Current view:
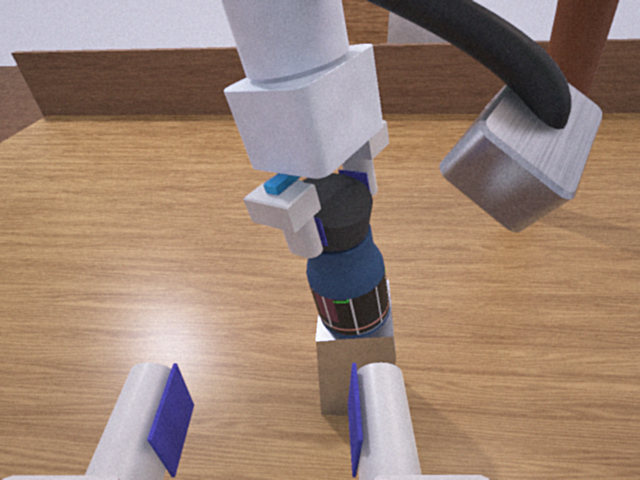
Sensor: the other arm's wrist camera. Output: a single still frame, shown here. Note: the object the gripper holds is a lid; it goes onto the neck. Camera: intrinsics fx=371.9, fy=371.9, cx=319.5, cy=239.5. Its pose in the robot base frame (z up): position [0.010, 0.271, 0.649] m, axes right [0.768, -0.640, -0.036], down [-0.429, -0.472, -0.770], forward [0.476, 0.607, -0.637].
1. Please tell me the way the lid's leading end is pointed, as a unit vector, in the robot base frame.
[0.05, 0.15, -0.99]
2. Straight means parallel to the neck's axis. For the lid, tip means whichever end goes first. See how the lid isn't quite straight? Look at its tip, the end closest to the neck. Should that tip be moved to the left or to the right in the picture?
Right
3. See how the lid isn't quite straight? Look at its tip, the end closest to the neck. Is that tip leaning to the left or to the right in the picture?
Left
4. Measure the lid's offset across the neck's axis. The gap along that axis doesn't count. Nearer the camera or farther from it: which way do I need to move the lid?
Farther from it.
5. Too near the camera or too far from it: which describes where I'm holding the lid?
Too near the camera.
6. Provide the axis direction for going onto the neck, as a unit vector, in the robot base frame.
[0.12, -0.12, -0.99]
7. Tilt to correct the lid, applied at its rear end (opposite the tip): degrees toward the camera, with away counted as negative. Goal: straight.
-11°
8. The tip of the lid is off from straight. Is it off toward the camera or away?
away
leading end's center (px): (330, 222)
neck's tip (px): (336, 232)
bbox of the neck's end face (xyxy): [304, 212, 369, 254]
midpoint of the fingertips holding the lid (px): (336, 217)
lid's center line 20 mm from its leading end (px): (331, 200)
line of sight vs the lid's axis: 45°
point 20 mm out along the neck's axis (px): (331, 209)
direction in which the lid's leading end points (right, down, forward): [-0.02, 0.67, 0.74]
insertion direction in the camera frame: [0.21, 0.76, 0.61]
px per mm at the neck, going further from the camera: 0.9
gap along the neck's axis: 11.1 mm
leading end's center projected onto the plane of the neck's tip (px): (333, 234)
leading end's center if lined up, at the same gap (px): (334, 220)
